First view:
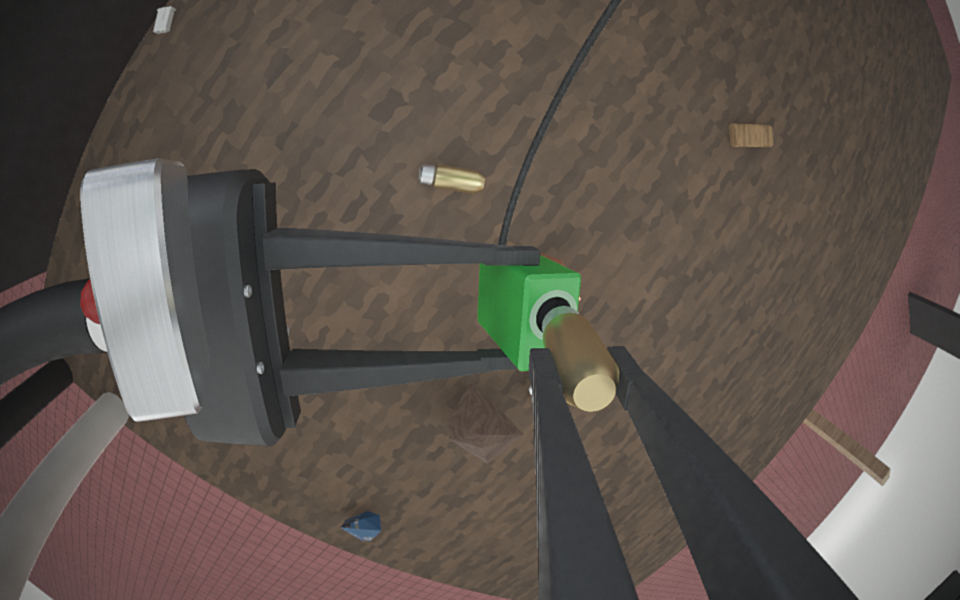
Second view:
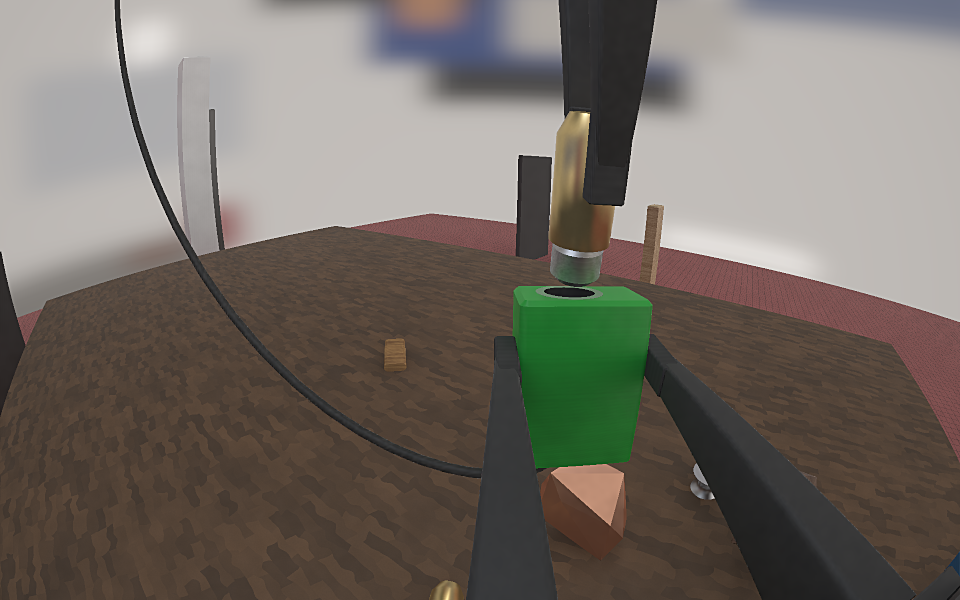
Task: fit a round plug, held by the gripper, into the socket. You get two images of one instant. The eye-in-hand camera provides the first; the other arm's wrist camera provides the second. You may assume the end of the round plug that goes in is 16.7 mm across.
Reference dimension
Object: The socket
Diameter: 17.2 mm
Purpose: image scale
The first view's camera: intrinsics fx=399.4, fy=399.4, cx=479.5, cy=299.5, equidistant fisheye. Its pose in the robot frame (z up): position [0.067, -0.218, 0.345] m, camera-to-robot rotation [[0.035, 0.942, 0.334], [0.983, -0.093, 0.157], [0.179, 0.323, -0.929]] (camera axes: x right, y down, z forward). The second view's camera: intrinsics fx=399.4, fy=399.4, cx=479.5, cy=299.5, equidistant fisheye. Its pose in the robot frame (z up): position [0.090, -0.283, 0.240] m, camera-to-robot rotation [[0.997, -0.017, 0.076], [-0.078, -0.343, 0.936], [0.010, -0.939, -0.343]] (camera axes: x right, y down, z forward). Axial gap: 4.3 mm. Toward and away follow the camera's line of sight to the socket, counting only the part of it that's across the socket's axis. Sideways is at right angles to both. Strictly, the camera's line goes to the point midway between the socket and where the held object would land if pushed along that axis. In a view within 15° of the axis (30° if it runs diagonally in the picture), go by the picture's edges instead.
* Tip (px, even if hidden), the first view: (561, 322)
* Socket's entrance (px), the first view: (554, 316)
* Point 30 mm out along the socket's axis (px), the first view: (592, 344)
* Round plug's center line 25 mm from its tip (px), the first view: (574, 349)
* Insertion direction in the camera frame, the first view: [-0.31, -0.31, 0.90]
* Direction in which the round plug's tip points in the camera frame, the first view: [0.00, -0.33, 0.94]
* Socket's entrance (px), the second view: (569, 292)
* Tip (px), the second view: (573, 278)
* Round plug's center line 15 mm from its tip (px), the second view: (579, 237)
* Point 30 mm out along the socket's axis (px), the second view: (571, 201)
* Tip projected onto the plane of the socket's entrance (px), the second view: (573, 291)
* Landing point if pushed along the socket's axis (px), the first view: (556, 319)
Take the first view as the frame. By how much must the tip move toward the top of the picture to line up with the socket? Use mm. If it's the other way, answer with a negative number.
1
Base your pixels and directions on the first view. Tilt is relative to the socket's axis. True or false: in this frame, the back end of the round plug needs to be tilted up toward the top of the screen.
True
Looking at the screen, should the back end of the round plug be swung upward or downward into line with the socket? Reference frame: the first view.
upward
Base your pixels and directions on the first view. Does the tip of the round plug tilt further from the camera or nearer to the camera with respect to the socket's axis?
Further
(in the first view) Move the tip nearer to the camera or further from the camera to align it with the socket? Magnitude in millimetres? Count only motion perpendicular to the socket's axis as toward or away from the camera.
2 mm nearer
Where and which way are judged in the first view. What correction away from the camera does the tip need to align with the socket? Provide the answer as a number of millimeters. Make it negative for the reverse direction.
-2
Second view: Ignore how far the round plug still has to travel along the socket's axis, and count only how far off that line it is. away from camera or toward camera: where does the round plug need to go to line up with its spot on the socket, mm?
toward camera, 2 mm
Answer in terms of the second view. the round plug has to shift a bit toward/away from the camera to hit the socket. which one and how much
toward, 2 mm
